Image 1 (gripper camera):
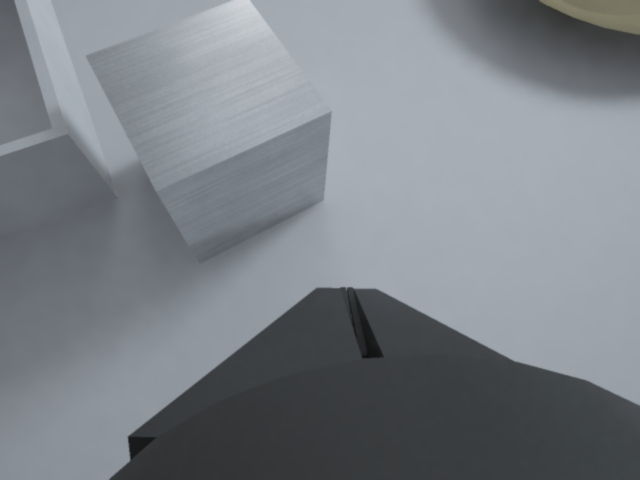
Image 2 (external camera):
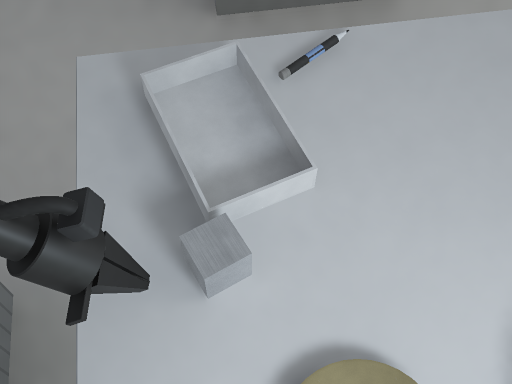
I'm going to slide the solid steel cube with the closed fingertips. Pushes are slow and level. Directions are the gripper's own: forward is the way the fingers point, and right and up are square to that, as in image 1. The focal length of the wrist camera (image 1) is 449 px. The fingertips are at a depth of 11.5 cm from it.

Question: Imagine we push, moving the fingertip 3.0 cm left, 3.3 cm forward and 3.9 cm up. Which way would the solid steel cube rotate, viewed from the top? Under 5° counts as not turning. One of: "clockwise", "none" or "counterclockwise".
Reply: none

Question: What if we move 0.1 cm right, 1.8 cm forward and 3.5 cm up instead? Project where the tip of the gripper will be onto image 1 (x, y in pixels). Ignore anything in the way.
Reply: [351, 162]

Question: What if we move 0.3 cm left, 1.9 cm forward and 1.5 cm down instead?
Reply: [327, 325]

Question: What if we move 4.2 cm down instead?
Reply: [338, 444]

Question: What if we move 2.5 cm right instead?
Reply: [441, 312]
